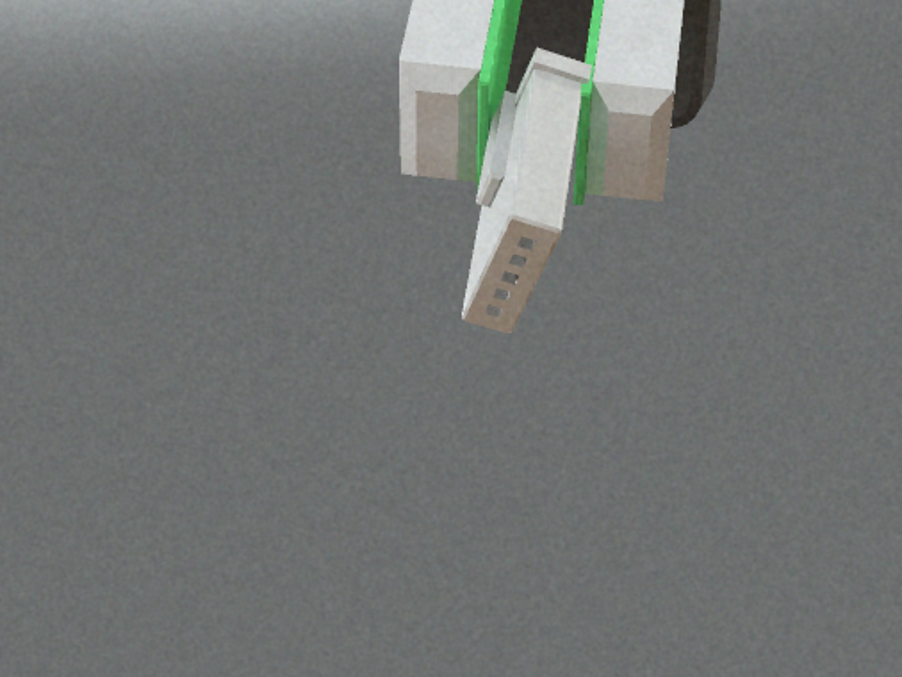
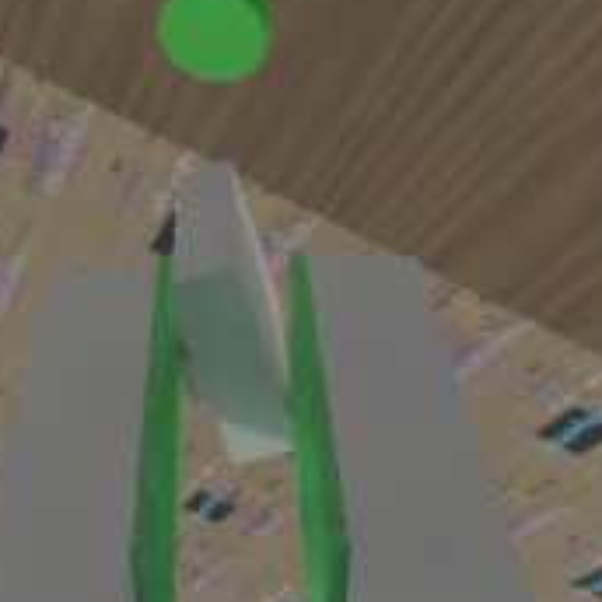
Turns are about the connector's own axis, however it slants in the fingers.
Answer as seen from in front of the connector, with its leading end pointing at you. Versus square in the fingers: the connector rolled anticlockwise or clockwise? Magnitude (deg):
16.0° clockwise

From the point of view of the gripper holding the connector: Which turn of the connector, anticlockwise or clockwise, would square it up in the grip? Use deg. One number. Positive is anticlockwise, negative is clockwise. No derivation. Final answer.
-16.0

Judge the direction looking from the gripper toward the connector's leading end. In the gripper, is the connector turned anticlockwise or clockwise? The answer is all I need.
anticlockwise
